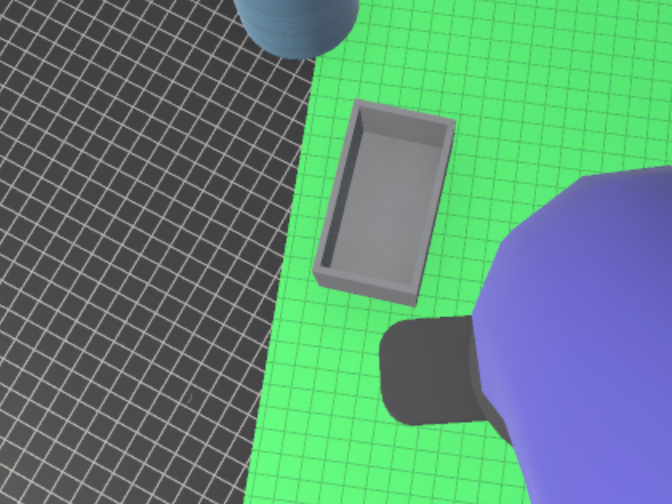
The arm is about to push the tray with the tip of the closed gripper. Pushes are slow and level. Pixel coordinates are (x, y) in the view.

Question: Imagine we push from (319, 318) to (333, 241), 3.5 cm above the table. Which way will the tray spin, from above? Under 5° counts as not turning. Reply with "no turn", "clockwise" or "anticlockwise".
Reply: clockwise
